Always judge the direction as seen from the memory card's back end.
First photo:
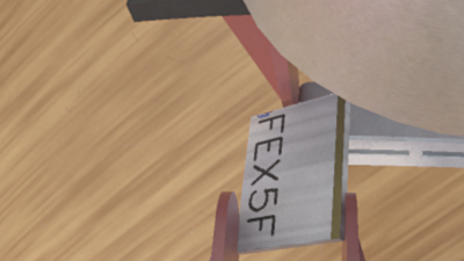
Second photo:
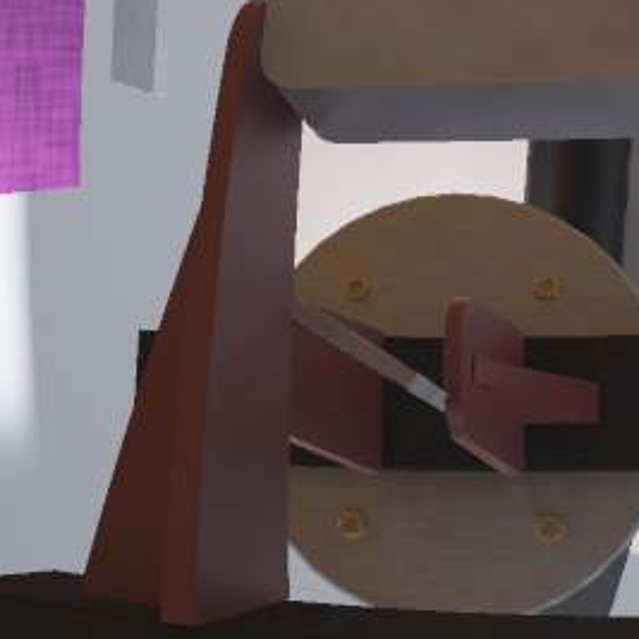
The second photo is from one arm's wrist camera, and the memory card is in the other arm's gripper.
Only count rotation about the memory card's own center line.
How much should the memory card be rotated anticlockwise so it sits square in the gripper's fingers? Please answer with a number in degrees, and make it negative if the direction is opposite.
-30

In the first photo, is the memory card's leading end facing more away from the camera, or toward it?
away
